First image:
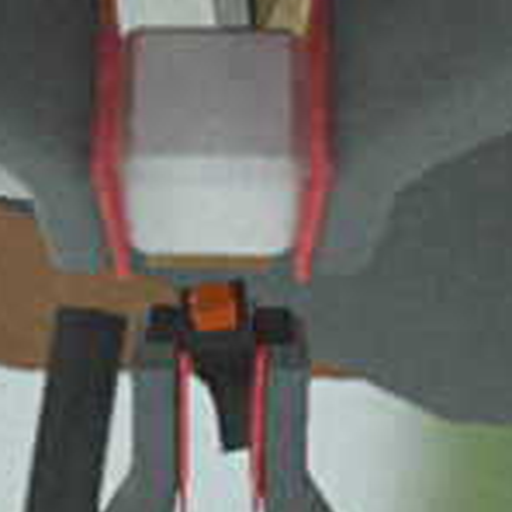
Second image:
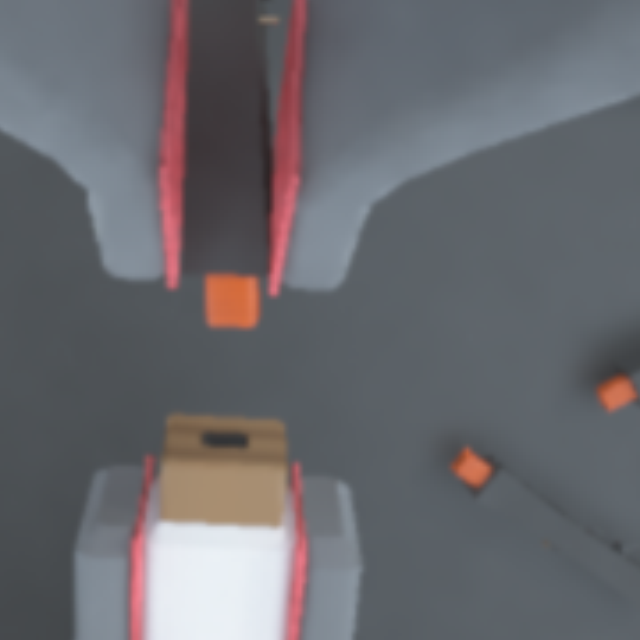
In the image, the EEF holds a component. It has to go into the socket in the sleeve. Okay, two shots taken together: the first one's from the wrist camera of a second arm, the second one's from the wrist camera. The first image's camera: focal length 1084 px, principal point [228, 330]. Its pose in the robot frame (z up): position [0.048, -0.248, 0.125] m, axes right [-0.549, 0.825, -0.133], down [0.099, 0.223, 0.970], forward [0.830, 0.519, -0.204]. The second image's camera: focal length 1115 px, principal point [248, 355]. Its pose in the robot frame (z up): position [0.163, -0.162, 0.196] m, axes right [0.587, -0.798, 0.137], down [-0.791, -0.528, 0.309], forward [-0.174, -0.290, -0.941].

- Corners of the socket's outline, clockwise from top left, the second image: [202, 430], [249, 433], [249, 449], [200, 446]
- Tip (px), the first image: [211, 298]
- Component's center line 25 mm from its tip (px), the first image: [226, 364]
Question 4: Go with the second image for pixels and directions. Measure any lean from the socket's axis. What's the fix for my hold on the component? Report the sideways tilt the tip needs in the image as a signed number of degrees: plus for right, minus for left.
-5°
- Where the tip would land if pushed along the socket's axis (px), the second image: [224, 455]
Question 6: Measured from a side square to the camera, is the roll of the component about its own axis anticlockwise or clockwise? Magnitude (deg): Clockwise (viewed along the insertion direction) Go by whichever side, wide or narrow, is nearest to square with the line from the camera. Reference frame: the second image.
Hard to tell from this view: somewhere between 23 deg clockwise and 11 deg anticlockwise. I'd look again from closer, or from another side.
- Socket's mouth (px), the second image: [225, 439]
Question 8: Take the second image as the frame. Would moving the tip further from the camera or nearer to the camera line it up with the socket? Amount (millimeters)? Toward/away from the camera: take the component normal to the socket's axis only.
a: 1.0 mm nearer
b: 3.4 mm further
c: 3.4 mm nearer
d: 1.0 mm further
b
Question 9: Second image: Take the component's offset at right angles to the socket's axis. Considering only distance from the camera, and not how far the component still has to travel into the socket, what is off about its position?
It is too close to the camera
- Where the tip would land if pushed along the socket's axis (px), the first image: [211, 250]
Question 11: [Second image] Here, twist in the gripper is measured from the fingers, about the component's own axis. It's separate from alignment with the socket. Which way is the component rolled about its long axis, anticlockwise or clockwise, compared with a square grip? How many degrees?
Clockwise, 8 deg
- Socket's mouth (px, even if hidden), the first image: [211, 217]
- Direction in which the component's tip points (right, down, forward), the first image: [-0.07, -0.32, -0.95]
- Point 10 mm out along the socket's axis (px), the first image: [211, 254]
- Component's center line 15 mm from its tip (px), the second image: [228, 160]
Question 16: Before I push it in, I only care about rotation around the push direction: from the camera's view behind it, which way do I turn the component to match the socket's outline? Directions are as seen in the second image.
Counterclockwise
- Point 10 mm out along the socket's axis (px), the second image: [231, 348]
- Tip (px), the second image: [233, 319]
